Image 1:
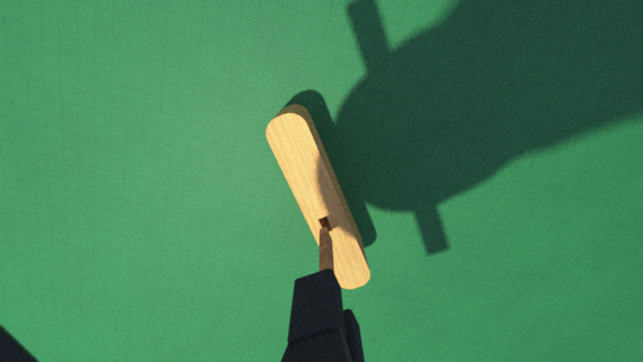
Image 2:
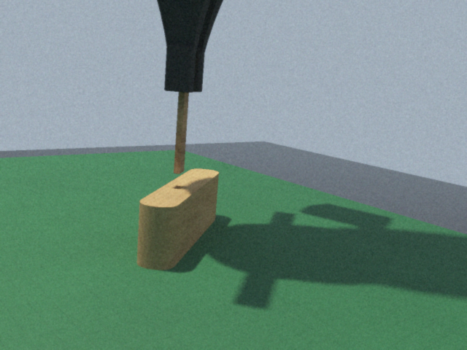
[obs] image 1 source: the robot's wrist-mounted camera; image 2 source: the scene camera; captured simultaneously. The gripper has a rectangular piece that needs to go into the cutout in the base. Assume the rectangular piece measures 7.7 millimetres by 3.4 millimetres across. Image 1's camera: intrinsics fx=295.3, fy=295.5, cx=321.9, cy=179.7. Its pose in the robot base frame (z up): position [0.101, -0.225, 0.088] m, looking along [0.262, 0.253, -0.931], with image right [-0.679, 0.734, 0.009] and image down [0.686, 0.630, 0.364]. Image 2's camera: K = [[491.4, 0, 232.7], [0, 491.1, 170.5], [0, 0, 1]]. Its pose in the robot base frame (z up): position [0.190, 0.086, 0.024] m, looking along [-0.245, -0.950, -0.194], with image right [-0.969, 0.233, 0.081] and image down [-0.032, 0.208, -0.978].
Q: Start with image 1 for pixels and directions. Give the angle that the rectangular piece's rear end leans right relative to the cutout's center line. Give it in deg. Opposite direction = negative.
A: 0
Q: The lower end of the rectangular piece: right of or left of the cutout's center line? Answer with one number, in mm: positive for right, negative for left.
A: 0
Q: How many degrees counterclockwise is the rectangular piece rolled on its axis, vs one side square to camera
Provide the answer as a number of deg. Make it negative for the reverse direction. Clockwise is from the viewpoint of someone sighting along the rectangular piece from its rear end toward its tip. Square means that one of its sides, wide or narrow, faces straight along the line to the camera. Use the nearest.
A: 20
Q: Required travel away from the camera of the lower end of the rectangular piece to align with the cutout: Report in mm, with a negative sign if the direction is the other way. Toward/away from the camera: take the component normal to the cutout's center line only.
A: 0
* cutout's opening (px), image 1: [325, 225]
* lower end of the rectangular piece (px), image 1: [325, 234]
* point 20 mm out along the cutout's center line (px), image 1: [326, 248]
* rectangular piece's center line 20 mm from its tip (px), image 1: [326, 260]
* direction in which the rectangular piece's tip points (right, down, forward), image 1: [0.00, -0.36, 0.93]
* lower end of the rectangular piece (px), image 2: [178, 172]
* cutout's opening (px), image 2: [178, 187]
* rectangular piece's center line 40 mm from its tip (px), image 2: [183, 98]
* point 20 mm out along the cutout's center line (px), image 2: [180, 150]
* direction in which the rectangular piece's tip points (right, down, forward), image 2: [-0.08, 0.98, 0.19]
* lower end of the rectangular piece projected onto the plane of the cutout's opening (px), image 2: [177, 187]
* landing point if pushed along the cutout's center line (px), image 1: [325, 225]
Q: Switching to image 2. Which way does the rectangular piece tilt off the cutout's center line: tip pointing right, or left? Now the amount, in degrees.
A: 0°
